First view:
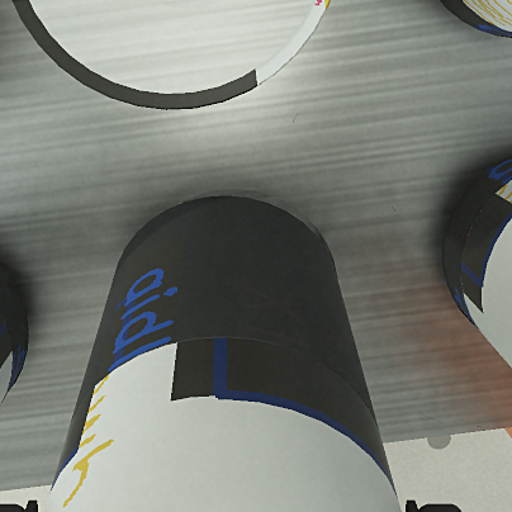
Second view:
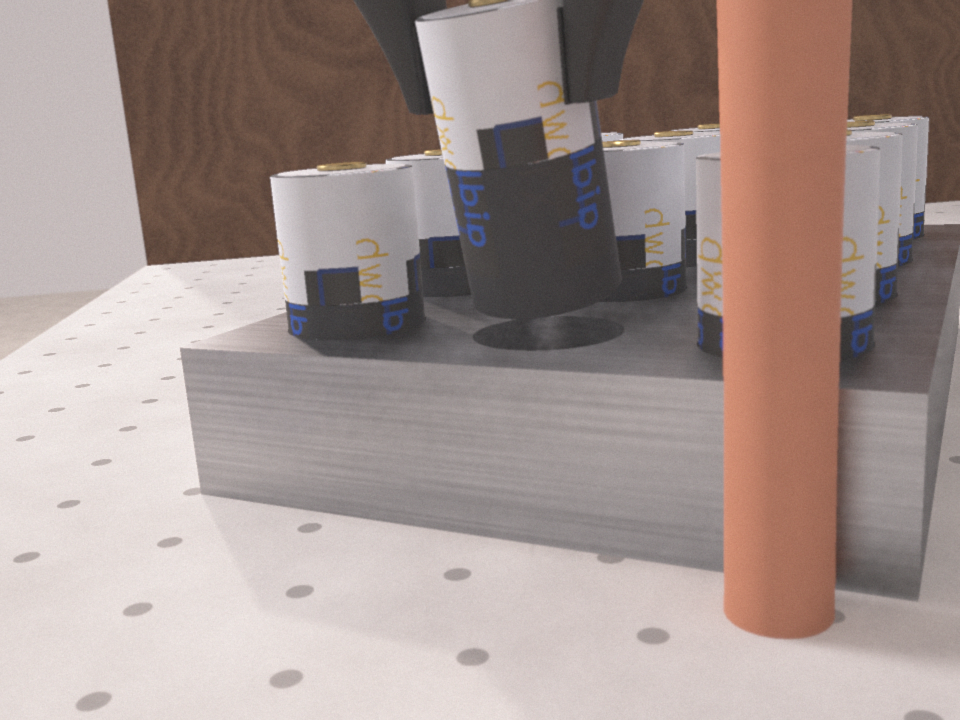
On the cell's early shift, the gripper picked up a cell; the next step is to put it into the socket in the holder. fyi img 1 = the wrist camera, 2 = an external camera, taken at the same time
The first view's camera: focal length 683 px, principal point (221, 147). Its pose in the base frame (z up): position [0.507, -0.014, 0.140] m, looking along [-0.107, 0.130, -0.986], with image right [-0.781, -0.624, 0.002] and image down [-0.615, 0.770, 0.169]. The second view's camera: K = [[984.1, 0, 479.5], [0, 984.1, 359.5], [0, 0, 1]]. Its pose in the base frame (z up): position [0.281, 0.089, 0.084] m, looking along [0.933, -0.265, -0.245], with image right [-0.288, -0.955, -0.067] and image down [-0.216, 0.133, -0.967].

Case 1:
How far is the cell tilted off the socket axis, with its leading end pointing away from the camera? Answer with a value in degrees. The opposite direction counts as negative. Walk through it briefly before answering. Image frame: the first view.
Leading end at (225, 296)
30 mm back along its center line: (223, 455)
If it were straight, that would be at (227, 407)
The difference has a component of 50.8 px away from the camera
At about 8.73 px/mm, that's 50.8 / 8.73 = 5.8 mm
Its back end leans asin(5.8 / 30) = 11° that way, so its leading end points toward the camera
Final answer: -11

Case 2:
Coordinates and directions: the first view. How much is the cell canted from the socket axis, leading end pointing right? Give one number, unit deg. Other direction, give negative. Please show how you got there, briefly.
Leading end at (225, 296)
30 mm back along its center line: (223, 455)
If it were straight, that would be at (227, 407)
The difference has a component of 5.6 px left
At about 9.54 px/mm, that's 5.6 / 9.54 = 0.6 mm
Its back end leans asin(0.6 / 30) = 1° that way, so its leading end points right
Final answer: 1

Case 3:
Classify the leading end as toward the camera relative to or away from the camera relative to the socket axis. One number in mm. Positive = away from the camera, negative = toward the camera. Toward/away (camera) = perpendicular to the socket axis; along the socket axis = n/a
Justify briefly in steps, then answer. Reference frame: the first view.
The first view: leading end at (225, 296), socket at (233, 290)
The second view: leading end at (546, 291), socket at (548, 332)
Let g be the gap along the axis, d the offset away from the first view's camera, and s the offset to the right in the first view
s ≈ -1.3 mm
In the first view it looks 0.8 mm out along the axis: 0.37 g + 0.93 d + 0.01 s = 0.8
In the second view it looks 9.1 mm out along the axis: 0.98 g - 0.19 d - 0.11 s = 9.1
Solving: g = 8.6 mm, d = -2.6 mm
Final answer: -2.6
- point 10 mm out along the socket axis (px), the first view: (234, 316)
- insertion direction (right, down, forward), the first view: [0.00, -0.17, 0.99]
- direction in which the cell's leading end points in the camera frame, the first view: [0.01, -0.36, 0.93]
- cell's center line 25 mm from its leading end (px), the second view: (527, 180)
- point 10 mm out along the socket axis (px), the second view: (545, 287)
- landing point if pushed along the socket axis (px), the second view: (548, 329)
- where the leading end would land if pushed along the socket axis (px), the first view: (225, 275)
